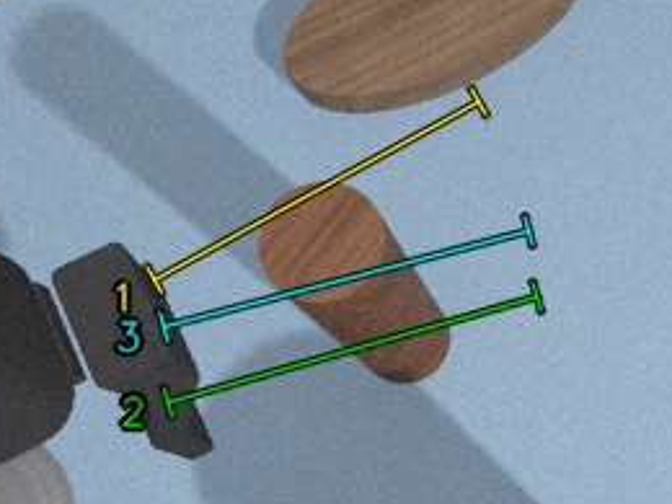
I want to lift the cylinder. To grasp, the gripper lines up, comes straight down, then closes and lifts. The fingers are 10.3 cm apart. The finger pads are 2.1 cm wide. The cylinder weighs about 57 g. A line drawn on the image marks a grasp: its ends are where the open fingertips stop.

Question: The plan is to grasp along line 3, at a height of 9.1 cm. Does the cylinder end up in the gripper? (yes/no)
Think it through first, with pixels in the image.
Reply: Open fingertips: (163, 326) and (528, 230)
Way in: clear.
The fingers overlap it by 2.7 cm from their tips.
Width at the pads: 3.1 cm
Once gripped, the pads press on it head-on.
Weight: about 57 g
Center of mass: (370, 298), 0.3 cm horizontally from the middle of where it's gripped
The pads can hold that.
Answer: yes
